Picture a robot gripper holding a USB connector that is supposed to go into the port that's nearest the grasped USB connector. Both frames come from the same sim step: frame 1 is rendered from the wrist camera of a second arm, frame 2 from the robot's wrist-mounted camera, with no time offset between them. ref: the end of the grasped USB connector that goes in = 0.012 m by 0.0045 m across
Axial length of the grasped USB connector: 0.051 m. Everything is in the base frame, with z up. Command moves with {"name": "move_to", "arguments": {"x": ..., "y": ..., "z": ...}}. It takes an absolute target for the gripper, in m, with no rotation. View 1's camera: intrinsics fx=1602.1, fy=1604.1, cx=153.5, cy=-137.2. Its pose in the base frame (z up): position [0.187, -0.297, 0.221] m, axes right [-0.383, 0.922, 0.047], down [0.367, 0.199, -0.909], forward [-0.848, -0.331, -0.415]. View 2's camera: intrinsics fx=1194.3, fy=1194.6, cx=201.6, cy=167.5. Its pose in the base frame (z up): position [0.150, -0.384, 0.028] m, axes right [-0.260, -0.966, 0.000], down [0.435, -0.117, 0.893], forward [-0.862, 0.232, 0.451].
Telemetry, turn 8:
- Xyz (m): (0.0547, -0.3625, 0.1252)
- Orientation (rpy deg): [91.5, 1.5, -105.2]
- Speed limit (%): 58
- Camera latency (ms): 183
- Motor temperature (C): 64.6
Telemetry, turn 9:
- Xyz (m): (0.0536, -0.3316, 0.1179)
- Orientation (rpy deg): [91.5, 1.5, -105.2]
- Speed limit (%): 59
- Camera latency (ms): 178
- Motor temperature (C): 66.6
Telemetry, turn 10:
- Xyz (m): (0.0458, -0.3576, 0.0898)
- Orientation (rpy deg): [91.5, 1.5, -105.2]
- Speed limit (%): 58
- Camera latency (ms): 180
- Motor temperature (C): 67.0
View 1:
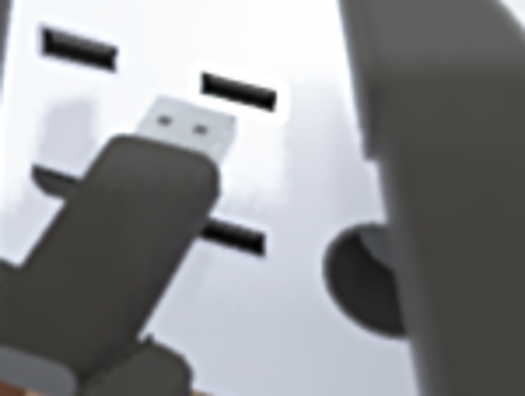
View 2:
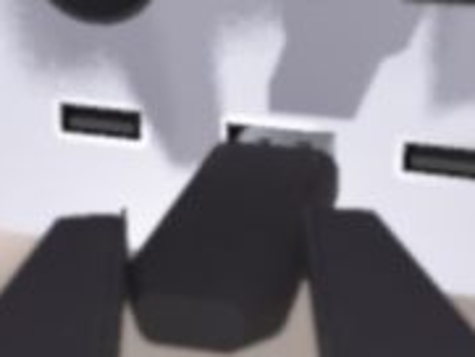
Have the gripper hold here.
{"name": "move_to", "arguments": {"x": 0.0458, "y": -0.3576, "z": 0.0898}}
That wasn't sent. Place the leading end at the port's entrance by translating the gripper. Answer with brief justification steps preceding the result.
Now at (0.0458, -0.3576, 0.0898)
Move by (-0.0046, 0.0042, 0.0023)
x: 0.0458 - 0.0046 = 0.0412
y: -0.3576 + 0.0042 = -0.3534
z: 0.0898 + 0.0023 = 0.0921
Answer: {"name": "move_to", "arguments": {"x": 0.0412, "y": -0.3534, "z": 0.0921}}
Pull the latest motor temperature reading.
67.0 C
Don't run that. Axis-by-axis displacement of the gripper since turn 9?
(-0.0078, -0.0260, -0.0281)
